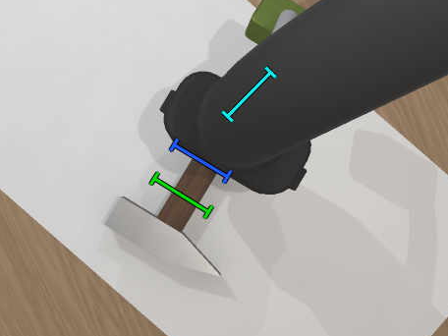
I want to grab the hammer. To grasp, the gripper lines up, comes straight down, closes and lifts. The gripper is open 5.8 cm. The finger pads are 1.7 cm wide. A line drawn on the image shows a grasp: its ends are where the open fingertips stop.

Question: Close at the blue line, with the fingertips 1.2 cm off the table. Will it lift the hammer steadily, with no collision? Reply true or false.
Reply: false
